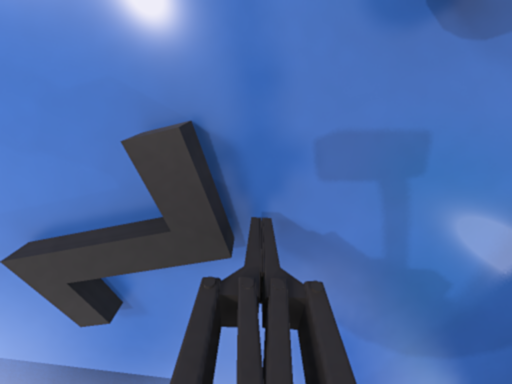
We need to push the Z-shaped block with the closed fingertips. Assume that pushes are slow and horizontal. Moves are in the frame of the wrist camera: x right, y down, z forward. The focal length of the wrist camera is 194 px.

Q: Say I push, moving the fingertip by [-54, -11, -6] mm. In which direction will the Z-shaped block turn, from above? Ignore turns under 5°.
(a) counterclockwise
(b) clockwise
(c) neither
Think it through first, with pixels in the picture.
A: The push goes from [260, 232] to [171, 215].
In the picture, it goes mostly left.
The center of mass is at [122, 249]. Projected to the push's height, it's at [118, 253].
The push's line passes above the center of mass.
Pushing left, above the center of mass, turns it counterclockwise.
Answer: a

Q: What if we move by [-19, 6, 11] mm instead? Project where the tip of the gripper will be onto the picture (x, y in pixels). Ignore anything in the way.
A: [233, 237]

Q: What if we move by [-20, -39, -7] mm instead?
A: [228, 170]

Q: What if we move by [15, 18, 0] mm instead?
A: [283, 260]
